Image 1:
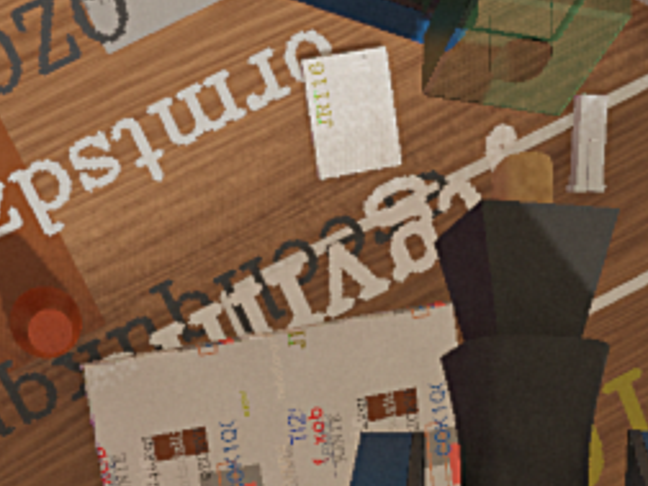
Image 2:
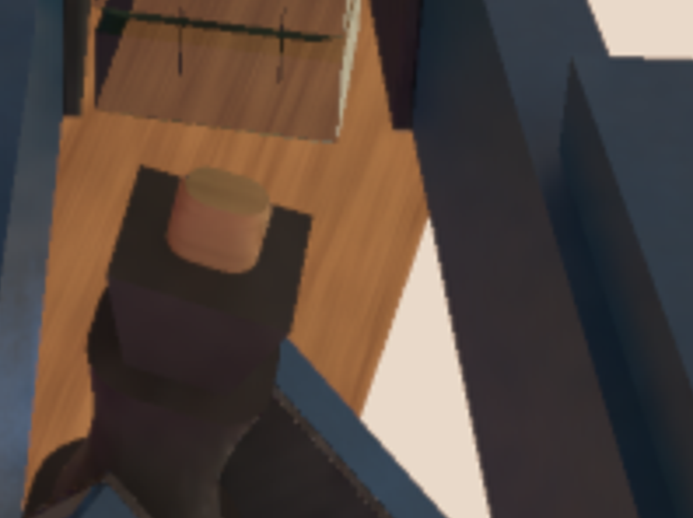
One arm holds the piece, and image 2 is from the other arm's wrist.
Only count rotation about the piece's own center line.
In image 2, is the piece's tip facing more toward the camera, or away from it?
toward

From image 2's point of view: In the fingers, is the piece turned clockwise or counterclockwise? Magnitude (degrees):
18° counterclockwise

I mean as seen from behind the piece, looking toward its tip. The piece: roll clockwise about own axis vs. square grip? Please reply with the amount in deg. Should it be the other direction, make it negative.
18

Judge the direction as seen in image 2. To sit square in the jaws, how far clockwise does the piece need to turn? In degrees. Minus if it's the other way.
18
